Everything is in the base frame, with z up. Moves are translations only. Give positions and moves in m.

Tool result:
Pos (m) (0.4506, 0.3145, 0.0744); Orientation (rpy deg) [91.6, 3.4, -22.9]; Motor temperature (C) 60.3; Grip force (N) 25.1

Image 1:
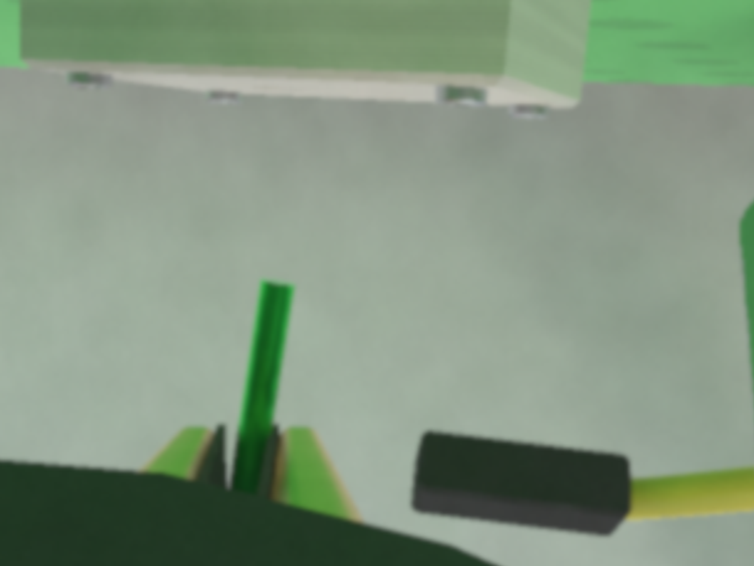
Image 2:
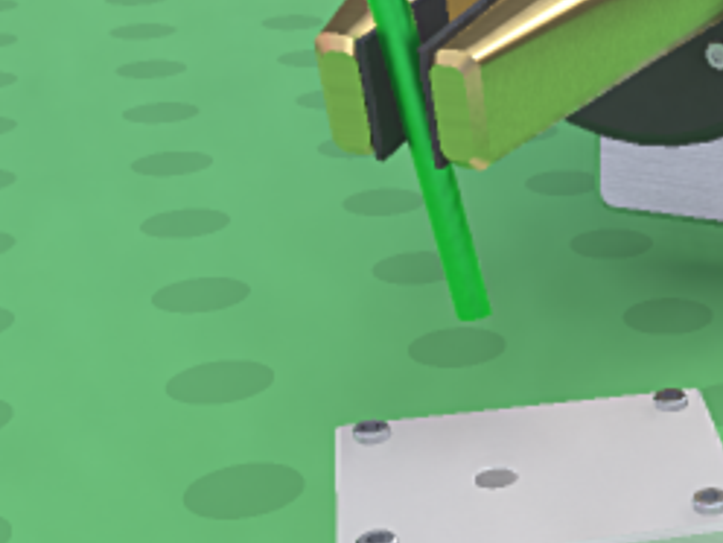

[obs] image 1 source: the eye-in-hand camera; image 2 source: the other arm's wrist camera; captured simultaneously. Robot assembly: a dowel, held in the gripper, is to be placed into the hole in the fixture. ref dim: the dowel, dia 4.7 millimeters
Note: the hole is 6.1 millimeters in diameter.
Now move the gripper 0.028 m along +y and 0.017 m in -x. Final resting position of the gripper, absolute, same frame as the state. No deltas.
(0.4336, 0.3425, 0.0744)
